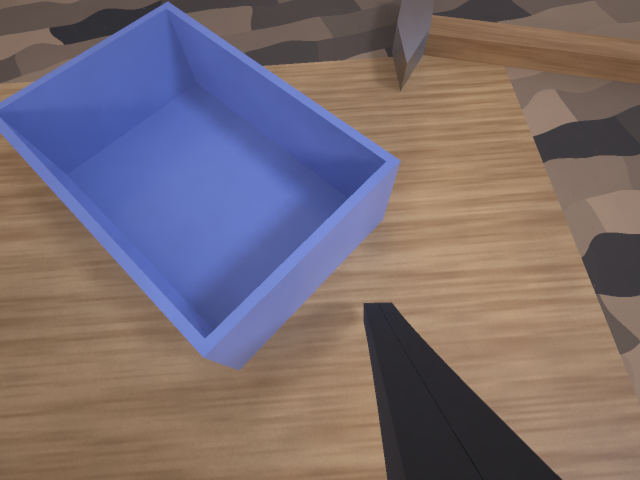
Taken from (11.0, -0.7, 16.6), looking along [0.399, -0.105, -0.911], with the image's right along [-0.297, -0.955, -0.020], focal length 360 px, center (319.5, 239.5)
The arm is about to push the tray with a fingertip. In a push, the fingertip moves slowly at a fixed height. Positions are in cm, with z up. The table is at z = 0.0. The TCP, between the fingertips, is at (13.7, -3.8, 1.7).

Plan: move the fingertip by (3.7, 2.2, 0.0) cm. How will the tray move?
It slides along with almost no turn.

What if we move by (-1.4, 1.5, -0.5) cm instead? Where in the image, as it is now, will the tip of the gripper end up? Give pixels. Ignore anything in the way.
(354, 355)

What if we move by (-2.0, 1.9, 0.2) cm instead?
(349, 373)

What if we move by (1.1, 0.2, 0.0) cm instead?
(363, 287)

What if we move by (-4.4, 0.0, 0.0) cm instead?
(420, 424)

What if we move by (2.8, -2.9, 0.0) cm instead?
(413, 233)

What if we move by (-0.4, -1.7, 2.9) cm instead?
(437, 287)
